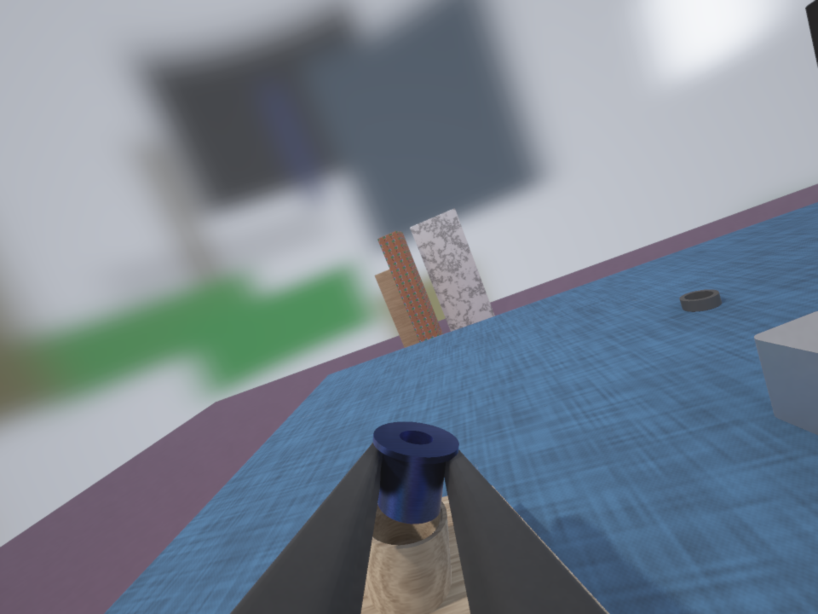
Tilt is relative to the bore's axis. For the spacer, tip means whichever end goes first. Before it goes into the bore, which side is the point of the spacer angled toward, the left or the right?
It's angled toward the left.

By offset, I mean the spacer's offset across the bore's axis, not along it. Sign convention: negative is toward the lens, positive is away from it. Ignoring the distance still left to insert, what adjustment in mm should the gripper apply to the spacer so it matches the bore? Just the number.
1.6

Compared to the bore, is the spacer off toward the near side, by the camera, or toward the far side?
Toward the near side, 1.6 mm.

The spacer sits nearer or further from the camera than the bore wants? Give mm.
Nearer, 1.6 mm.

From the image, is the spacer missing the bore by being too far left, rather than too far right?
No

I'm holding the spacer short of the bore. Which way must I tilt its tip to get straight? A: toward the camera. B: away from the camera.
B

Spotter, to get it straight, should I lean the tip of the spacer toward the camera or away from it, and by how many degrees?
Away from the camera, 2°
